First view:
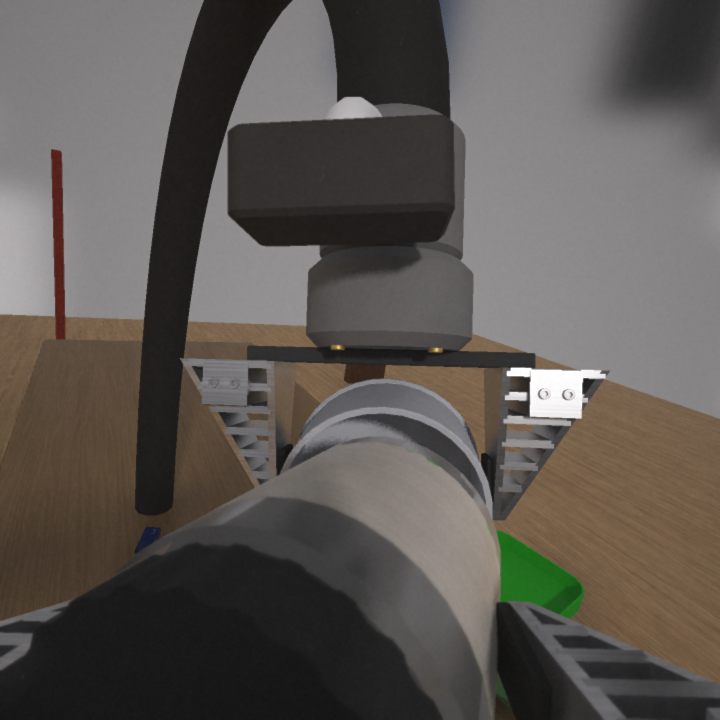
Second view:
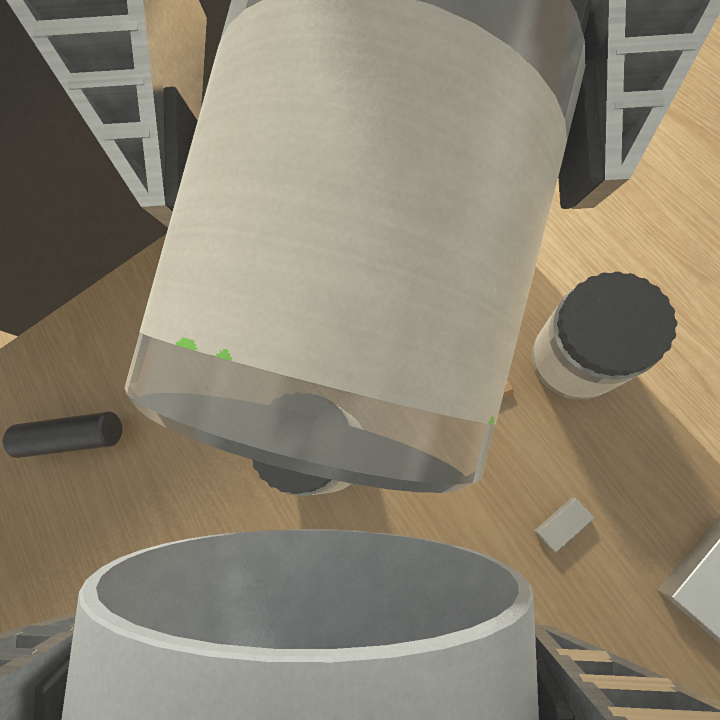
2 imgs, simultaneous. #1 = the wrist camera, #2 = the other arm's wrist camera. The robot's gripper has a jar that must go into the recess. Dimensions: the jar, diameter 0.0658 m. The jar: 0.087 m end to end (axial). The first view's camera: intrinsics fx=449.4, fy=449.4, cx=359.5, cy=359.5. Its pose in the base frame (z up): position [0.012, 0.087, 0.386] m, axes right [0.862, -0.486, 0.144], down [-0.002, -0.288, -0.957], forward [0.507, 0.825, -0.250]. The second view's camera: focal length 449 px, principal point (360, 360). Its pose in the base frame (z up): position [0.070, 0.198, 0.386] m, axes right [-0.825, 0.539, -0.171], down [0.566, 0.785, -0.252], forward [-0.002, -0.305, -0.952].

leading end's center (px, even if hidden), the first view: (385, 545)
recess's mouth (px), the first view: (381, 512)
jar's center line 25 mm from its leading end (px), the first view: (358, 587)
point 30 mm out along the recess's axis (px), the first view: (376, 566)
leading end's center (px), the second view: (308, 433)
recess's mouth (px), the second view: (316, 565)
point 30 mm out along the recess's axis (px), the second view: (323, 406)
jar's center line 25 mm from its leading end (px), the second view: (341, 309)
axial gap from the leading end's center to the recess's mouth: 24.3 mm
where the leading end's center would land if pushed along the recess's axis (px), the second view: (302, 568)
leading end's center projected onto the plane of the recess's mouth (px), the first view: (387, 505)
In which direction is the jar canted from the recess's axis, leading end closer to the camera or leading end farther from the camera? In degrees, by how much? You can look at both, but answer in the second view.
11° farther
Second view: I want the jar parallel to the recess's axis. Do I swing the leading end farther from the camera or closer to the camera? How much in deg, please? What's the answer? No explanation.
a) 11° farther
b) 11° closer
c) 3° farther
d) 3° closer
b
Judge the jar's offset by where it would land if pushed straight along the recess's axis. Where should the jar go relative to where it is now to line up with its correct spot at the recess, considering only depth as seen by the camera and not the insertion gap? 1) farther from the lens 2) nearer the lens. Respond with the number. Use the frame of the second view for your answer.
1
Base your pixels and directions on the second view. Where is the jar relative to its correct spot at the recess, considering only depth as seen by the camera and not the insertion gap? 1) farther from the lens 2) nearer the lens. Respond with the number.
2
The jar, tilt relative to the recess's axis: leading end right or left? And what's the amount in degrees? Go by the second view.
12° left
